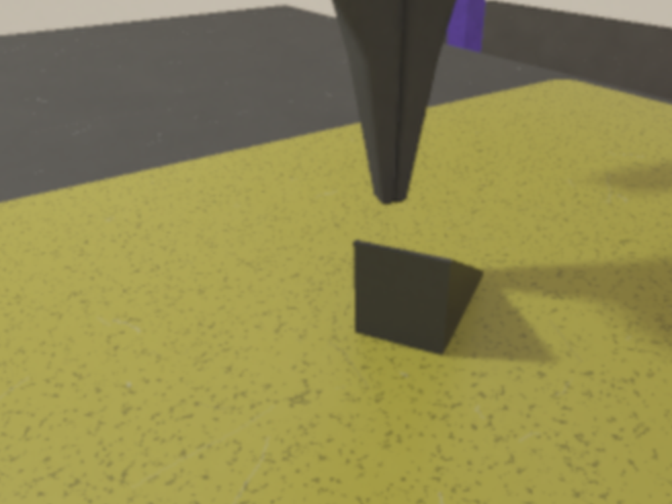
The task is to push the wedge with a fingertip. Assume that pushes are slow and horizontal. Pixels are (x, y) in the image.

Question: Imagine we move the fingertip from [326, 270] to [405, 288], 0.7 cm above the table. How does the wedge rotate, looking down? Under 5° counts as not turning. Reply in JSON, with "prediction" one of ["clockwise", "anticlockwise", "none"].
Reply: {"prediction": "clockwise"}
